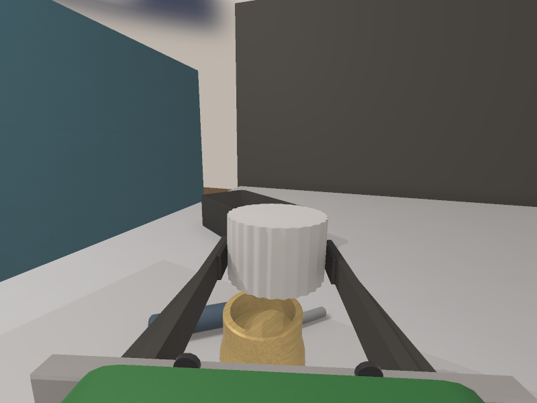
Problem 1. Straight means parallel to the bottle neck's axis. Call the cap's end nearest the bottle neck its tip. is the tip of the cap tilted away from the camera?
no
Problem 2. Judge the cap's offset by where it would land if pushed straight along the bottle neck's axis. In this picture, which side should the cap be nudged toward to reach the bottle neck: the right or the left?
It should be nudged toward the left.
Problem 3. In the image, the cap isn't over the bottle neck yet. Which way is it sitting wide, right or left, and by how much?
Right, 6.5 mm
